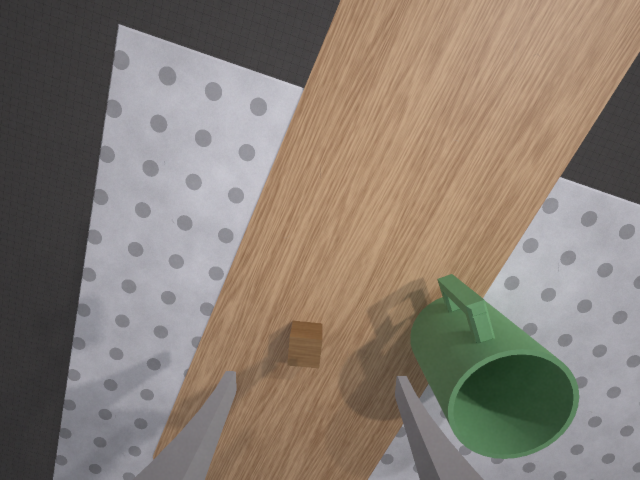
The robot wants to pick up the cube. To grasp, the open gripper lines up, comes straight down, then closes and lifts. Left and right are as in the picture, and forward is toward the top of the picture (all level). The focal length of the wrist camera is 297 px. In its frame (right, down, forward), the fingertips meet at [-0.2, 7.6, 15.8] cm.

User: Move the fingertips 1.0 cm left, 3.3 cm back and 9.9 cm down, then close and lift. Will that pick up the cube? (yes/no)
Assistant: yes

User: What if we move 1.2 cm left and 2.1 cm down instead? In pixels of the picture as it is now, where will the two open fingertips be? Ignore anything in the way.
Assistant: [226, 356] and [367, 360]

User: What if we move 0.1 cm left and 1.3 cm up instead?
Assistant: [226, 398] and [400, 403]

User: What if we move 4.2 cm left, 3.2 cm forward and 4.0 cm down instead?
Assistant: [184, 294] and [317, 298]

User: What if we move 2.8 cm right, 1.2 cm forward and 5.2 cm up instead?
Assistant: [271, 452] and [513, 459]

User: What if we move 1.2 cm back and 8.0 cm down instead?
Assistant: [265, 324] and [370, 327]

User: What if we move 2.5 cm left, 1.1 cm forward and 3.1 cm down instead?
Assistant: [209, 330] and [345, 334]
